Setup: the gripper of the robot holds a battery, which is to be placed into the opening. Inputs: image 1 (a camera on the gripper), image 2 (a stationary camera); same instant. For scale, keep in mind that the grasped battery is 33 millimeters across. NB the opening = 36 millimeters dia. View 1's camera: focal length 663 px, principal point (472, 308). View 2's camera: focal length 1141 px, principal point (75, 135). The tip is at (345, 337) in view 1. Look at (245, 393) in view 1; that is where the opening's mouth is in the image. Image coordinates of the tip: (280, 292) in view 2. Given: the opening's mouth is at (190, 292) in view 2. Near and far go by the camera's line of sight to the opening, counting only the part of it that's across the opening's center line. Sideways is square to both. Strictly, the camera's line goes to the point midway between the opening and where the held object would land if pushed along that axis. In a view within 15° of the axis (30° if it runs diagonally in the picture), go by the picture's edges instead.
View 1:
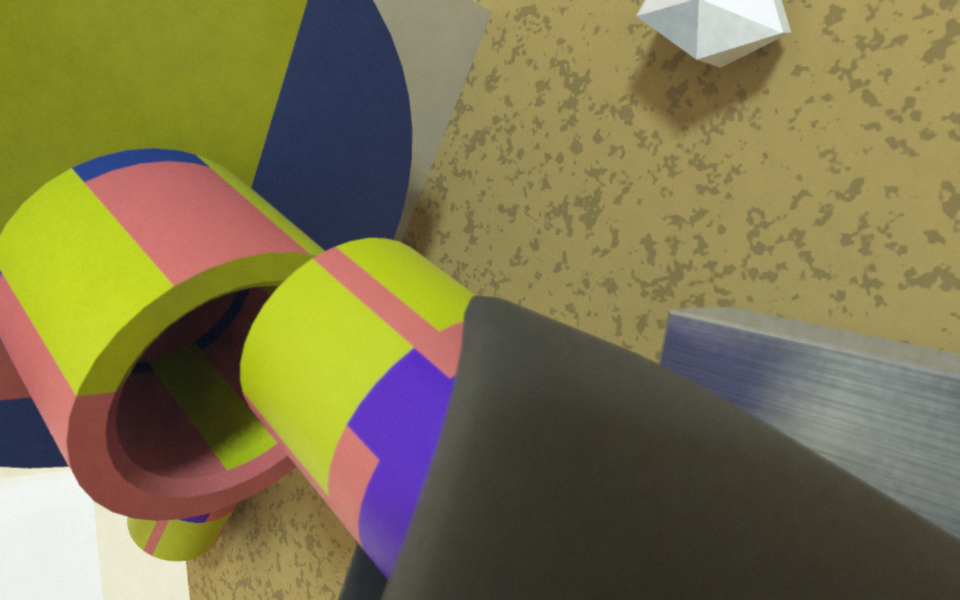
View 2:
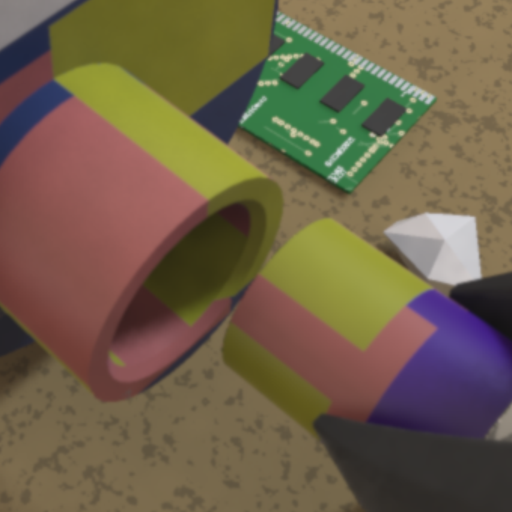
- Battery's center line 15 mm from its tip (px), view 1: (406, 395)
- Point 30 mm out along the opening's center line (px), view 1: (358, 528)
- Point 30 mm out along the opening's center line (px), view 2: (324, 405)
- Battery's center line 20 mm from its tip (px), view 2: (370, 360)
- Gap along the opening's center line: 8 mm
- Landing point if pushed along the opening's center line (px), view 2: (245, 264)
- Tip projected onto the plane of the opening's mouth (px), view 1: (314, 308)

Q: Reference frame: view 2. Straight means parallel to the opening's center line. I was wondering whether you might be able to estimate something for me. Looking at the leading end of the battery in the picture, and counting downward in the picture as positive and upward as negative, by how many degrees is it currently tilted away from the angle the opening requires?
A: +2°

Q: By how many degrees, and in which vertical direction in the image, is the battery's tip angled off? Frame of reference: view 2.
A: 2° down

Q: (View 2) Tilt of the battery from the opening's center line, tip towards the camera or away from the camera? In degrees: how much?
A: 1° away

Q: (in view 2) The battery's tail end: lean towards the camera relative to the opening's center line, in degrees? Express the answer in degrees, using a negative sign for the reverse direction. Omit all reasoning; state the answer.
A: +1

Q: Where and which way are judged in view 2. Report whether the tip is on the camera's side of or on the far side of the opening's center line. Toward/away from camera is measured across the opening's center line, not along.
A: Far side

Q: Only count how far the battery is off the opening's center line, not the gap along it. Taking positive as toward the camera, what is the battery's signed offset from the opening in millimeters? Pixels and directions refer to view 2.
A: -13 mm
